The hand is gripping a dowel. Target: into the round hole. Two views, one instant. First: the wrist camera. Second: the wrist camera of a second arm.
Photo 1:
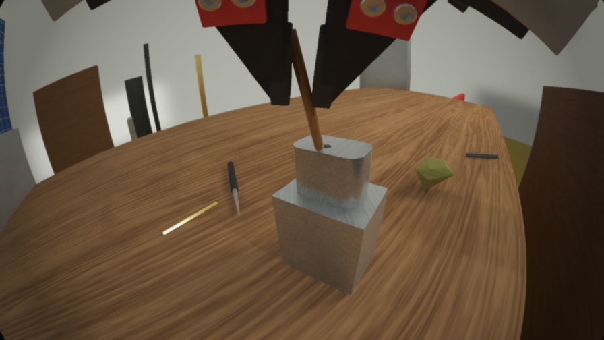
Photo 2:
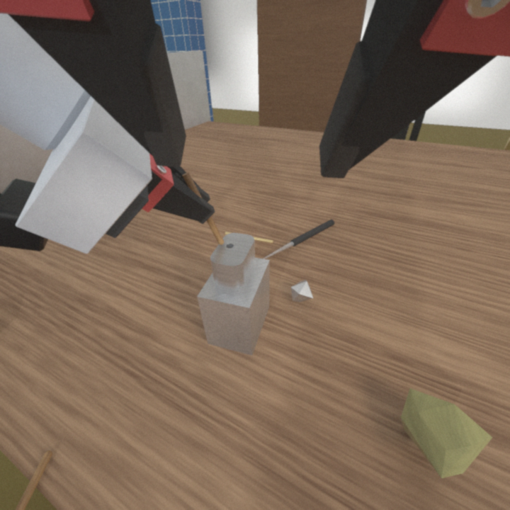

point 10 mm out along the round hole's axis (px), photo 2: (228, 234)
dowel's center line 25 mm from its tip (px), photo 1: (308, 103)
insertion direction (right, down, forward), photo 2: [0.03, 0.79, 0.61]
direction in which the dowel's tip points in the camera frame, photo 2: [0.36, 0.79, 0.50]
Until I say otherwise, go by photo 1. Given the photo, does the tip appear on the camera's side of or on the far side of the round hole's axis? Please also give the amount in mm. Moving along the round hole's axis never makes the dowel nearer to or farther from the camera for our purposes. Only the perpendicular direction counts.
5.2 mm to the camera's side
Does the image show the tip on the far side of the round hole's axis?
no
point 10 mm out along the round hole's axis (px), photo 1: (325, 127)
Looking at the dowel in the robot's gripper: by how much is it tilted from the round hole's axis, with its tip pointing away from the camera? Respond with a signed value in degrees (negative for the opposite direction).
18
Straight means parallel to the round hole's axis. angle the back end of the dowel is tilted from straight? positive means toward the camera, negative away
+18°
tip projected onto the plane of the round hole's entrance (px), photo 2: (222, 244)
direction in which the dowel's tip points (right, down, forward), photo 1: [0.23, 0.70, 0.68]
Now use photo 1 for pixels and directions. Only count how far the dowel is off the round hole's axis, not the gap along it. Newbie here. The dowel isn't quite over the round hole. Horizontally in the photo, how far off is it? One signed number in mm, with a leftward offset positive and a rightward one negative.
+2.9 mm
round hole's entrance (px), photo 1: (325, 146)
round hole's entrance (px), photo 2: (229, 245)
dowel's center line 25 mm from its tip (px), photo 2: (207, 215)
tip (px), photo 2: (222, 244)
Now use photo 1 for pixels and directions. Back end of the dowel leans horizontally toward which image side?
Left
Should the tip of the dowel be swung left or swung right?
It should be swung left.
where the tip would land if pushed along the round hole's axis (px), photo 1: (319, 150)
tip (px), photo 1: (319, 149)
